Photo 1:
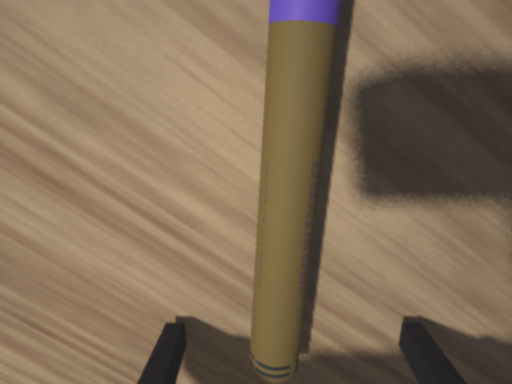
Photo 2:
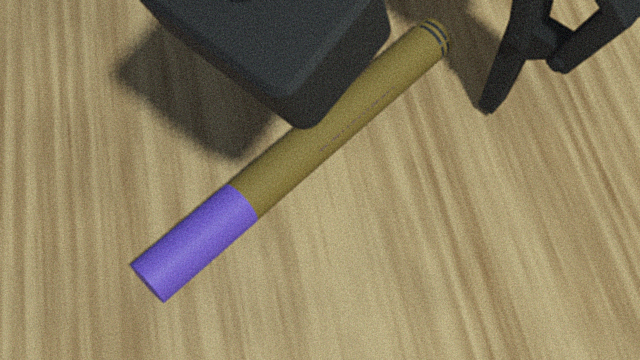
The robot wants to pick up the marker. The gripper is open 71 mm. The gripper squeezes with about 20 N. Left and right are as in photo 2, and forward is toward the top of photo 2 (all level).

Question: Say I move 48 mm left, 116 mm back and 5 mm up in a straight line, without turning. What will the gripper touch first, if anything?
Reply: The marker
